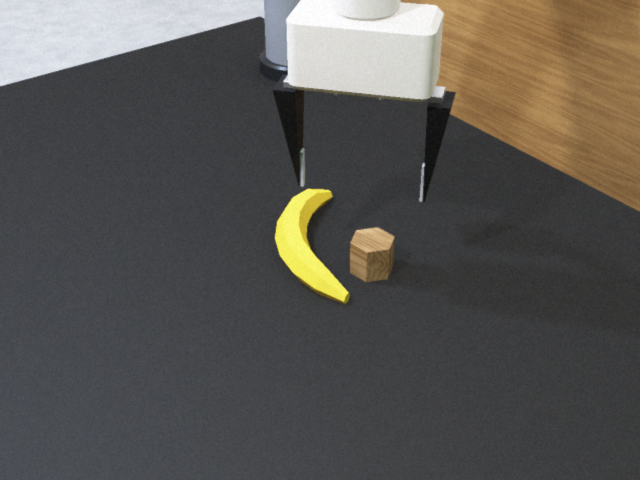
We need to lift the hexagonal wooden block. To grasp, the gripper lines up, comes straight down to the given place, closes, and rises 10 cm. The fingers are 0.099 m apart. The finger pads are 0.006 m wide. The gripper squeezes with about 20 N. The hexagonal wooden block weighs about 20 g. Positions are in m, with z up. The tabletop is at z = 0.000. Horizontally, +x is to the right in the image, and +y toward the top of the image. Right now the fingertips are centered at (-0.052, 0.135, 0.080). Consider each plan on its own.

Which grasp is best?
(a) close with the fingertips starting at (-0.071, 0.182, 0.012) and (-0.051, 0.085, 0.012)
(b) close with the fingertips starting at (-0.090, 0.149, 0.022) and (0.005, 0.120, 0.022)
(b)

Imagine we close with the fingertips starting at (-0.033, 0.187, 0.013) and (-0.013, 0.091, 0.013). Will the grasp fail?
Yes.

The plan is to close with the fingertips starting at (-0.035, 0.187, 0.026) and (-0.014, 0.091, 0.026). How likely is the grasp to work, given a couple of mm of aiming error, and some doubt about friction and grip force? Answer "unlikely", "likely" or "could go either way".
unlikely

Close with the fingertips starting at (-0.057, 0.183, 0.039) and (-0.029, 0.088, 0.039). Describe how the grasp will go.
The fingers miss it, and close on air.

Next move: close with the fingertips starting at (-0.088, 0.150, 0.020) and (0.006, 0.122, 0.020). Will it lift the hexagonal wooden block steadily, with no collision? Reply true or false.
true

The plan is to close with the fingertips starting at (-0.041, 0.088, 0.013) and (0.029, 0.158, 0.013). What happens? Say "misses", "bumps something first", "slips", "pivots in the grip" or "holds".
misses
